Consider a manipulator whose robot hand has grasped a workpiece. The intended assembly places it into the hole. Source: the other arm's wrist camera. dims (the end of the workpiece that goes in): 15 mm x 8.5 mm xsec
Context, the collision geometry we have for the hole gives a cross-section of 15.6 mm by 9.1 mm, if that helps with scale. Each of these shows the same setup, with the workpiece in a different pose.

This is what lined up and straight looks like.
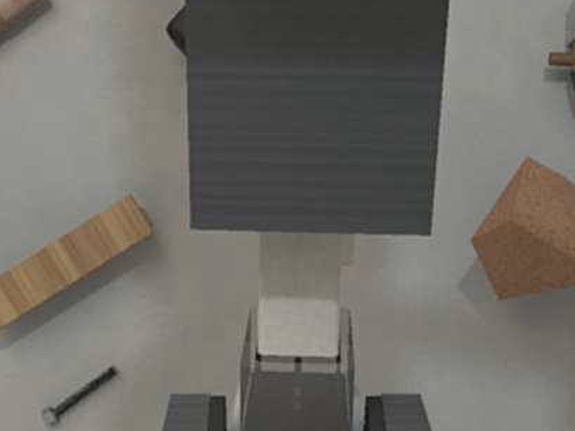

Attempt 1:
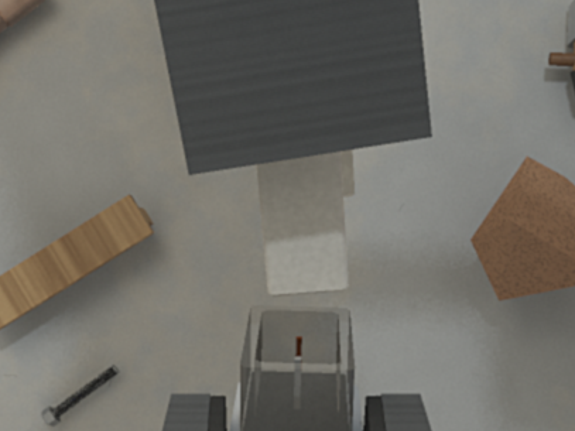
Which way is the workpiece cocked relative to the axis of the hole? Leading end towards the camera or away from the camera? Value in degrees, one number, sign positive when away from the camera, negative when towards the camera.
4
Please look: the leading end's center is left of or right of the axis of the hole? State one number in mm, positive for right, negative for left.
0.6
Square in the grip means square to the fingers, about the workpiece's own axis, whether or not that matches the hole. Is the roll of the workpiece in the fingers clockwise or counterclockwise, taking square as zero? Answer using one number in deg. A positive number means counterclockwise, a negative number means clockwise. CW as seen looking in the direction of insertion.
0
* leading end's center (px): [306, 268]
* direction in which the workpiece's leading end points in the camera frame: [0.08, 0.92, 0.37]

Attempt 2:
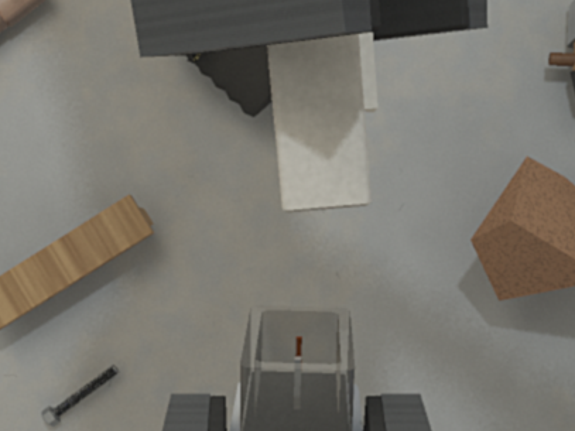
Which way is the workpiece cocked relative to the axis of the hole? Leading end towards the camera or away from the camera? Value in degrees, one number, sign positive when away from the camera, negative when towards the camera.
-7
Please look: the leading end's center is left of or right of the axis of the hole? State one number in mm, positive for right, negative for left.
2.6
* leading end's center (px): [327, 200]
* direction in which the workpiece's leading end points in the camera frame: [0.09, 0.98, 0.19]

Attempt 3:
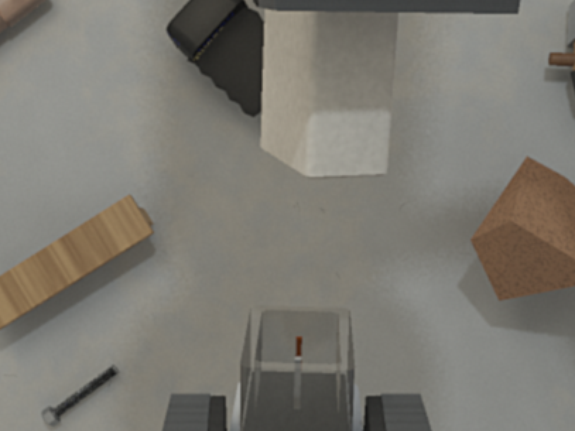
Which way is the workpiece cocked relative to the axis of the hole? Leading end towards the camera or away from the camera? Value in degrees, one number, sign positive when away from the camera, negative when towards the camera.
0
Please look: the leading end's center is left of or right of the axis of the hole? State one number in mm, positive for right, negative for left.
1.8
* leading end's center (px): [320, 161]
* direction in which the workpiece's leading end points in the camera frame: [-0.03, 0.95, 0.32]
